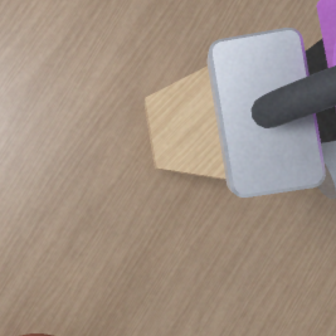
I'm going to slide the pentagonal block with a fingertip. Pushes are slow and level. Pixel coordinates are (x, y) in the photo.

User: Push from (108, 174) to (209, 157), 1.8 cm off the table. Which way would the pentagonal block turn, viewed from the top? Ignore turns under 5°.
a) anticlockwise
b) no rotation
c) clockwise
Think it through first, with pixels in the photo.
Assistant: In the photo, it goes mostly right.
The center of mass is at (196, 127).
The push's line passes below the center of mass.
Pushing right, below the center of mass, turns it counterclockwise.
Answer: a
